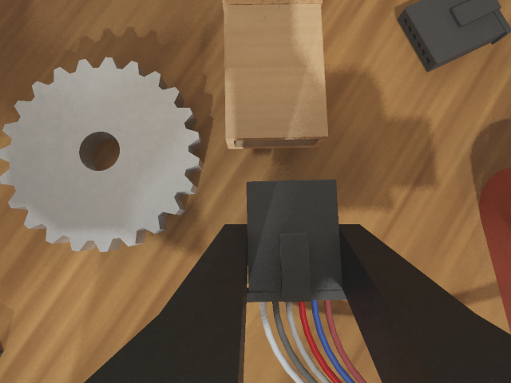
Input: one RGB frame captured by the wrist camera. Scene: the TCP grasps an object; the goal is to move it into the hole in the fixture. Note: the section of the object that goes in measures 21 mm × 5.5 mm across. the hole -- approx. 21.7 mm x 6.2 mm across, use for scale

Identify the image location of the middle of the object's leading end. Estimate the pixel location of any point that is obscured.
[289, 181]

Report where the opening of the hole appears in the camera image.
[275, 143]

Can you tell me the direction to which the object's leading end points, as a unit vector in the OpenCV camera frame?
[-0.03, -0.99, 0.11]

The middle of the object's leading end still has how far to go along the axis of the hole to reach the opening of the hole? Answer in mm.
11 mm

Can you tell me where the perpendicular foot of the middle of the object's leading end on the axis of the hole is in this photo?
[277, 184]

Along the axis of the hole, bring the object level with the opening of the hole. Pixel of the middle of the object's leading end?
[288, 137]

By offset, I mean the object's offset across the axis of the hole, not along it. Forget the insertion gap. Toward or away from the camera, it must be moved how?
Away from the camera

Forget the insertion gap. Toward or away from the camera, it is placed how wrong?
Too much toward the camera

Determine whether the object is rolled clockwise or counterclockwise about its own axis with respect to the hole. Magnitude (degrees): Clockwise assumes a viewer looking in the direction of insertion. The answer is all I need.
Counterclockwise, 1°
